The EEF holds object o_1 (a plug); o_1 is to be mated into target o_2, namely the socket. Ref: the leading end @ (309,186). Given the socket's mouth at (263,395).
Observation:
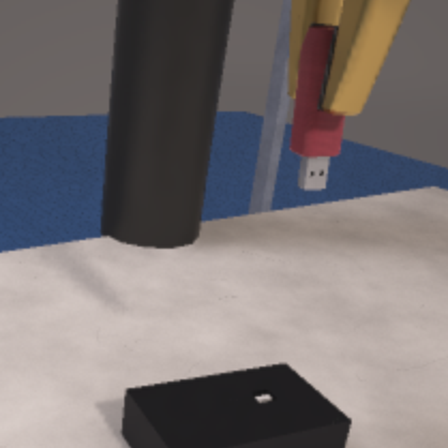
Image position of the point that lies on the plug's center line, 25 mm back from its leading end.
(319,113)
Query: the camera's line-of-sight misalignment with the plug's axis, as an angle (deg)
75°
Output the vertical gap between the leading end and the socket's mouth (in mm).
84.8 mm
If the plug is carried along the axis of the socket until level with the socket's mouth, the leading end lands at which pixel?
(268,393)
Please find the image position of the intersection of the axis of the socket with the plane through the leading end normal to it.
(304,187)
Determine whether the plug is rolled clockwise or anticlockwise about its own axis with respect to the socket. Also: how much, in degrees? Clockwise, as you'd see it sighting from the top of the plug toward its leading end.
Hard to tell from this view: somewhere between 37° clockwise and 6° anticlockwise. I'd look again from closer, or from another side.
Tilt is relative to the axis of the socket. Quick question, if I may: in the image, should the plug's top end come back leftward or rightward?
It should come back 4° rightward.
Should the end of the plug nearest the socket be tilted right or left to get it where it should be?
left
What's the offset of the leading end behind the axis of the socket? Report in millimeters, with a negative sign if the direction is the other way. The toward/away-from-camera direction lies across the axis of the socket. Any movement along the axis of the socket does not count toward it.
2.7
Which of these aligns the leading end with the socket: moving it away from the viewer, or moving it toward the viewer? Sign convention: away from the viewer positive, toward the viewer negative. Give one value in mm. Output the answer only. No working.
-2.7
